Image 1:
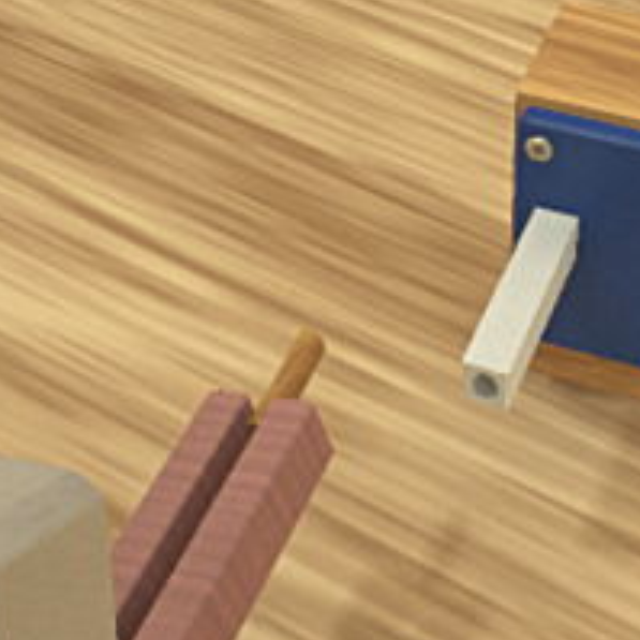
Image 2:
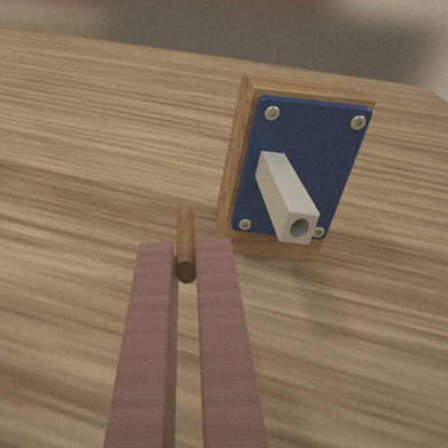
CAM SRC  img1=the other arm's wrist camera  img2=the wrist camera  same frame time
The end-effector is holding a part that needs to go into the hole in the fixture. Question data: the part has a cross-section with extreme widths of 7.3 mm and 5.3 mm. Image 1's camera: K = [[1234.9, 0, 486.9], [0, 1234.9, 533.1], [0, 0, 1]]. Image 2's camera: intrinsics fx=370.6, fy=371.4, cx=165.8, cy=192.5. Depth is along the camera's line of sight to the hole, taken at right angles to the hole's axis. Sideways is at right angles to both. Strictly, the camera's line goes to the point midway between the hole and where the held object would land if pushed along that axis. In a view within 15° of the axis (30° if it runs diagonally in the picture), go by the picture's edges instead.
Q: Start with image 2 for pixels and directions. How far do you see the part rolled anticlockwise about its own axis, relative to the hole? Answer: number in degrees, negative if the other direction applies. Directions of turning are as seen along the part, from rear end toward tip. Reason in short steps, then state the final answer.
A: Across its tip, its midline runs from [176, 216] to [193, 214]
Matched to the hole, that would run from [176, 214] to [193, 216]
So it's rolled about 12° anticlockwise
Answer: 12

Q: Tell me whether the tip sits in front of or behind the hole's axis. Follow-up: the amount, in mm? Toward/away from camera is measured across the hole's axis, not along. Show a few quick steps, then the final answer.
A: Image 2: tip at [185, 215], hole at [299, 228]
Image 1: tip at [312, 342], hole at [484, 387]
Let g be the gap along the axis, d the offset away from image 2's camera, and s the offset to the right in image 2
s ≈ -32.4 mm
In image 2 it looks -16.0 mm out along the axis: 0.62 g + 0.77 d + 0.17 s = -16.0
In image 1 it looks -35.0 mm across the axis (right is positive): 0.62 d + 0.79 s = -35.0
Solving: g = 1.9 mm, d = -15.2 mm
Answer: 15.2 mm in front
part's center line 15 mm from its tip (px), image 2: [185, 246]
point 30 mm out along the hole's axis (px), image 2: [333, 301]
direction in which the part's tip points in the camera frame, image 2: [0.03, -0.50, 0.87]
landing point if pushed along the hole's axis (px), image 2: [185, 212]
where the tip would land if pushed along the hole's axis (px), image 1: [316, 335]

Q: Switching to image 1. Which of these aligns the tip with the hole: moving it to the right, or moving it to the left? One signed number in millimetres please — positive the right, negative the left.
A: 34.1

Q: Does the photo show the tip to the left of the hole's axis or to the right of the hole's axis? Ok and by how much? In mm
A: 34.1 mm left

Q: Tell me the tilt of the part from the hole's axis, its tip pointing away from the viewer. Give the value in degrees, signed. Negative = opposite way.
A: 0
